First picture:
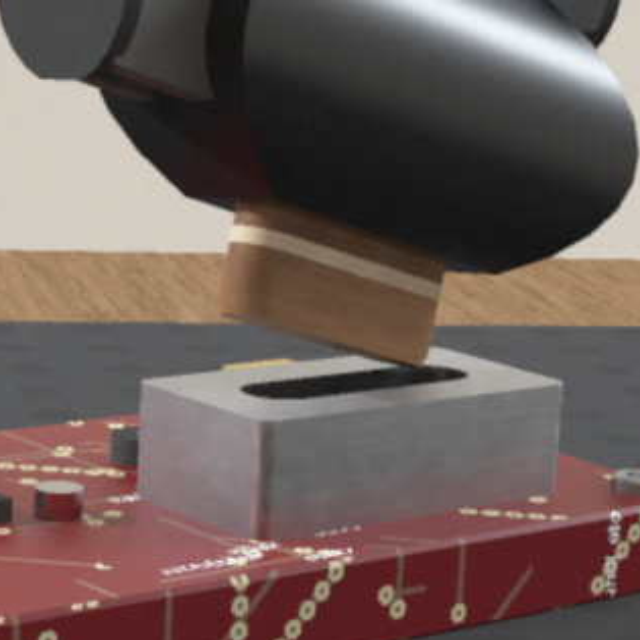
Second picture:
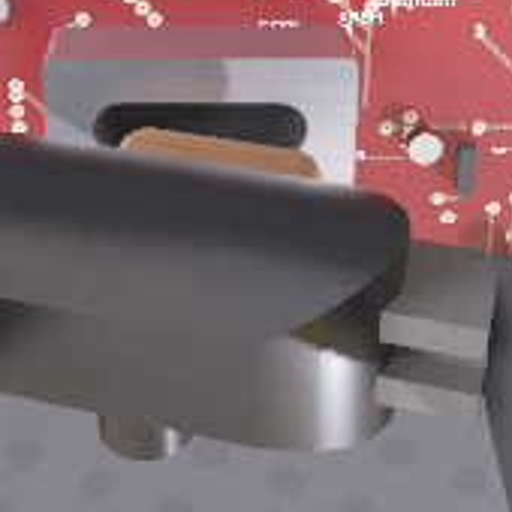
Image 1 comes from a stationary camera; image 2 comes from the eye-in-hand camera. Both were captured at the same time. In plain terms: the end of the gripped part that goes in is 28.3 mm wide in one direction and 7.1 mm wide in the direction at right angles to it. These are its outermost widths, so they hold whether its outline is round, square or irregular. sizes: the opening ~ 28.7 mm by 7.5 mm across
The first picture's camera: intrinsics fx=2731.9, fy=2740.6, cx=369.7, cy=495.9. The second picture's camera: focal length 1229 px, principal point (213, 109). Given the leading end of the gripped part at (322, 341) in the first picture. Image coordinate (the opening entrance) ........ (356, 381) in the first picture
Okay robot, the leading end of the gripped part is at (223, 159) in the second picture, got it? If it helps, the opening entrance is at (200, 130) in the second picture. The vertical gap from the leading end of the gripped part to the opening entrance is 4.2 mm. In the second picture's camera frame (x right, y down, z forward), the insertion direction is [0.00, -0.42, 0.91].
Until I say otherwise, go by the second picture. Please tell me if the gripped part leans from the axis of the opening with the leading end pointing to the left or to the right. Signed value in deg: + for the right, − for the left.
17
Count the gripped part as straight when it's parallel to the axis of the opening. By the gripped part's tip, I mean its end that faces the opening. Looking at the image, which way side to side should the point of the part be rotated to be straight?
Left
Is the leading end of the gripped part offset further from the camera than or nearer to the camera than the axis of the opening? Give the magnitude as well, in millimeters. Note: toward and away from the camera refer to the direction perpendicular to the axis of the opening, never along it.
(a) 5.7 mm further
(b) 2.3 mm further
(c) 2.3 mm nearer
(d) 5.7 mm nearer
b
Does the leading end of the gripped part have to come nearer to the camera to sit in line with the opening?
Yes
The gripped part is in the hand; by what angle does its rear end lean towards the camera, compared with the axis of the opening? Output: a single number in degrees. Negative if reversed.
-7
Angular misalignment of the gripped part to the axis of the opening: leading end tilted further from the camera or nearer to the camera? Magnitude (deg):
Nearer, 7°
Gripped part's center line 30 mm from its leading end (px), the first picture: (378, 67)
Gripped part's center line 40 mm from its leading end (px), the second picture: (117, 357)
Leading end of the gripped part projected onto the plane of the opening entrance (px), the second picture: (222, 145)
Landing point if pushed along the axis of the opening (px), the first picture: (320, 380)
